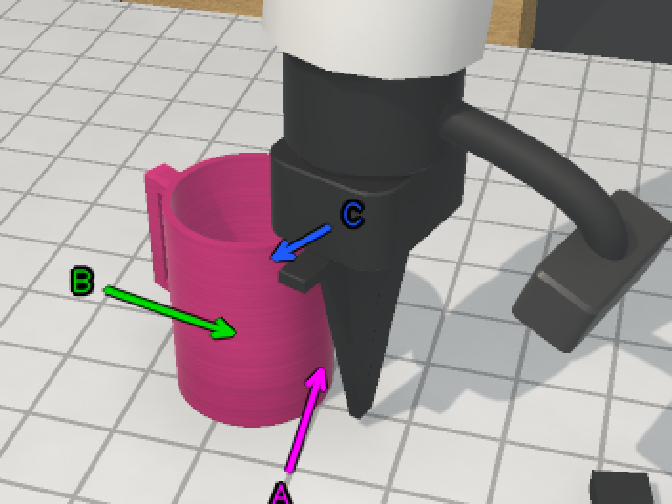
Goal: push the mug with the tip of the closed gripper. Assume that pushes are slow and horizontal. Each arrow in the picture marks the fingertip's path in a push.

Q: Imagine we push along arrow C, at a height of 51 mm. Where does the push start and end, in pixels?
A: From (328, 227) to (275, 257)

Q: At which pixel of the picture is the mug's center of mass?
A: (242, 293)

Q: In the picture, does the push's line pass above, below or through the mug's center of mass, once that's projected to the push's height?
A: Through it

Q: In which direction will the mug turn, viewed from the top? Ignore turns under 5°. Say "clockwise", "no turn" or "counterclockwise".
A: no turn
